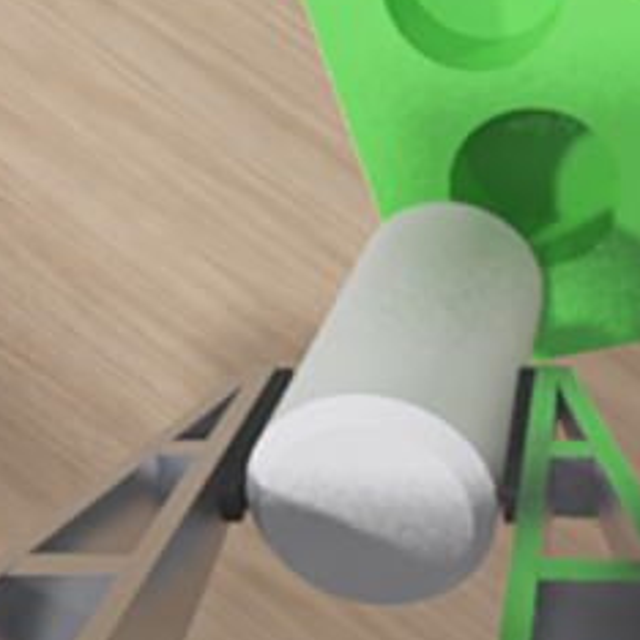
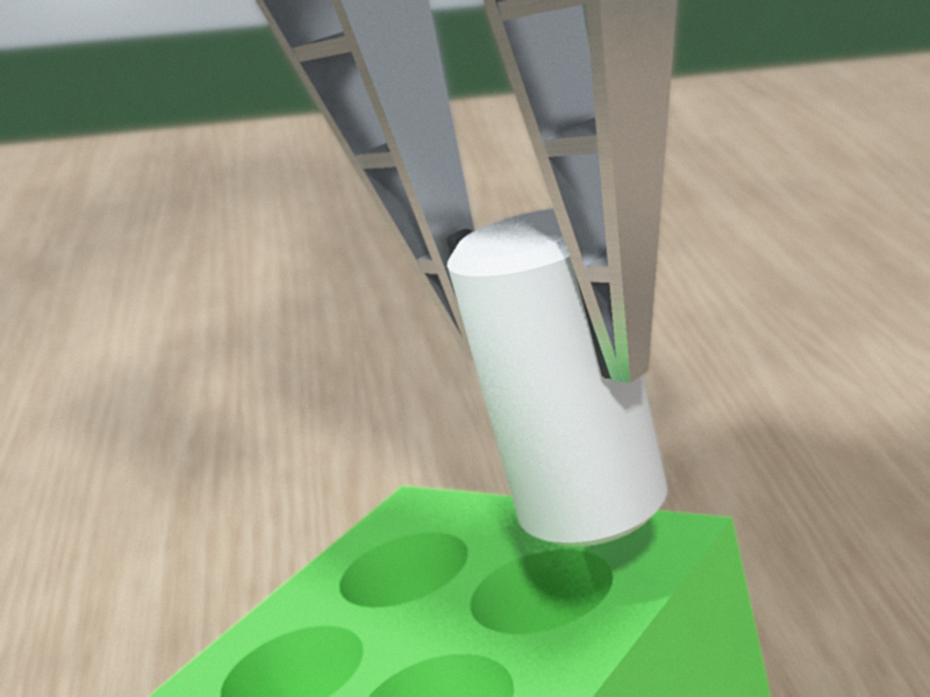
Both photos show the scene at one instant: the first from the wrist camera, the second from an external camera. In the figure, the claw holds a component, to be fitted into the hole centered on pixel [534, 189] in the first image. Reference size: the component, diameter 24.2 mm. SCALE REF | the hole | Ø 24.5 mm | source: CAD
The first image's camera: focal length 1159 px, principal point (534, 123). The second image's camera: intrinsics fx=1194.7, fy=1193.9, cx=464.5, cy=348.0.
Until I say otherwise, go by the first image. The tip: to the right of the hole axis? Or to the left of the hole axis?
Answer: Left
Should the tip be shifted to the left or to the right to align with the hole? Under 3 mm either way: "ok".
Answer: Right
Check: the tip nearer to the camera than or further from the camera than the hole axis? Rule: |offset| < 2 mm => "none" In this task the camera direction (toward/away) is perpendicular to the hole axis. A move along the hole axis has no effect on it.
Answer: Further
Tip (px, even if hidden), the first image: (452, 280)
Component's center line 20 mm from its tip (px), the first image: (423, 360)
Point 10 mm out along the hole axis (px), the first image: (528, 219)
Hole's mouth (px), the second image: (540, 589)
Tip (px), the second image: (594, 510)
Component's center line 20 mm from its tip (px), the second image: (566, 399)
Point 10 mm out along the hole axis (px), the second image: (526, 538)
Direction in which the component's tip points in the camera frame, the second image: [0.25, 0.90, 0.35]
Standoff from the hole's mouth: 13.6 mm
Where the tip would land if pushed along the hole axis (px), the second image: (613, 582)
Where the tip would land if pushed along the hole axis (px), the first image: (466, 235)
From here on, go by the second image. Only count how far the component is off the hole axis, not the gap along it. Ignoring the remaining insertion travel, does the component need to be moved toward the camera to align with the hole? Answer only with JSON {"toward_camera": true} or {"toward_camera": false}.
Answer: {"toward_camera": false}
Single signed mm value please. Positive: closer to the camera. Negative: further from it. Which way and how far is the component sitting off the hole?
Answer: 3.6
